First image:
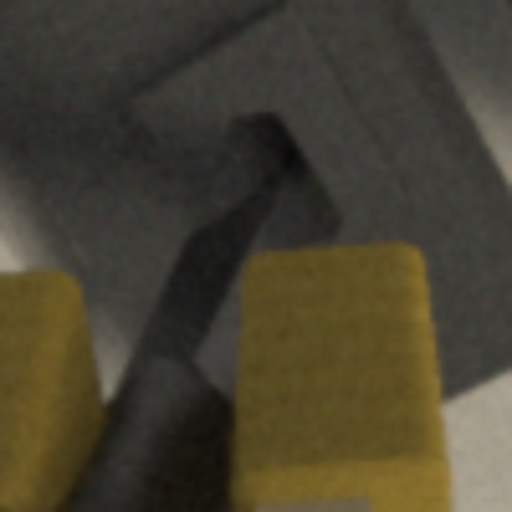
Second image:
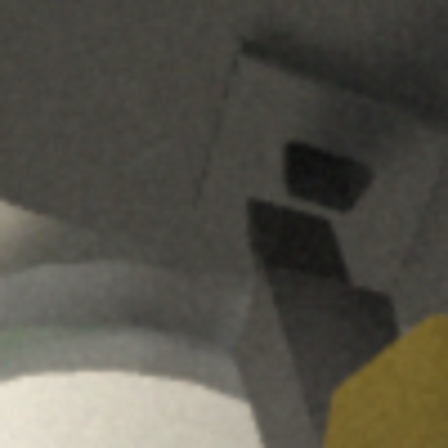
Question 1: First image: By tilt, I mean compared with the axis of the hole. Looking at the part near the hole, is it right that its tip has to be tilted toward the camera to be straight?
Yes
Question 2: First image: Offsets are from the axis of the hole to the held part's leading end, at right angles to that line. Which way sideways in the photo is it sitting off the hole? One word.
right
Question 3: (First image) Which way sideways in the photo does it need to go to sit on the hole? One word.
left
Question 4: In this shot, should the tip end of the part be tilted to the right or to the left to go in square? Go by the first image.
It should be tilted to the left.
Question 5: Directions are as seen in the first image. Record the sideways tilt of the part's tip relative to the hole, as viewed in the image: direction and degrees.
Right, 4°
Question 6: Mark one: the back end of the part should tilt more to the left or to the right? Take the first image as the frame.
right
